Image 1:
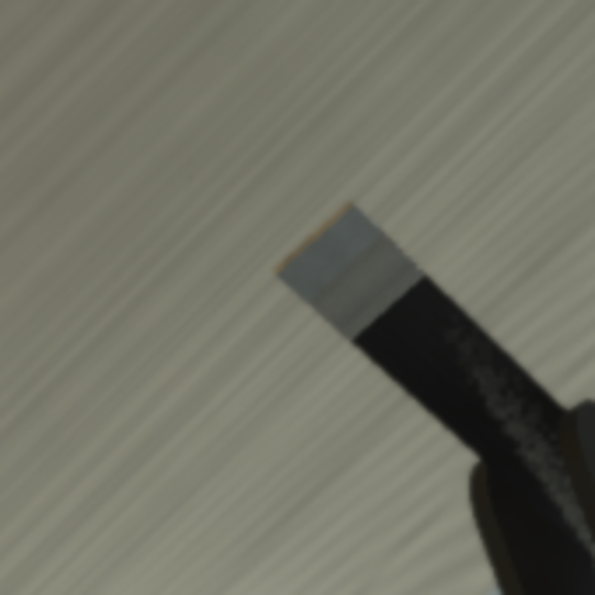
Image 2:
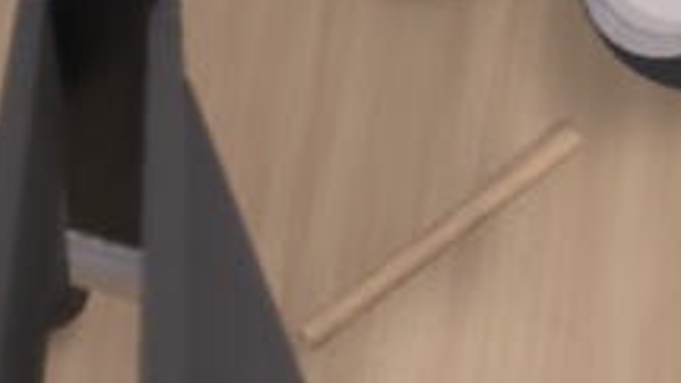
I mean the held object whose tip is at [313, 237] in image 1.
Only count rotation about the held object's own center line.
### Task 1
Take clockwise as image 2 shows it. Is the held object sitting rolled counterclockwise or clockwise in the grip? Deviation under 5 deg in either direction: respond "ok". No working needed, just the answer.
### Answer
Clockwise
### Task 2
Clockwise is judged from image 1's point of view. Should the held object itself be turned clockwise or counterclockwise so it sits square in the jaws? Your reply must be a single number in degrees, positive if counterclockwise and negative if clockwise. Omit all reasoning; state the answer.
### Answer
-18
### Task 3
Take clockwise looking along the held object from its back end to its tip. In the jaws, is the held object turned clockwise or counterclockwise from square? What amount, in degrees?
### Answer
Clockwise, 18 deg
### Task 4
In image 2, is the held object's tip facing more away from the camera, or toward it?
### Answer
Away
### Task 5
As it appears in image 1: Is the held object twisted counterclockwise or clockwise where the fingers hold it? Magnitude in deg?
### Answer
Counterclockwise, 18 deg
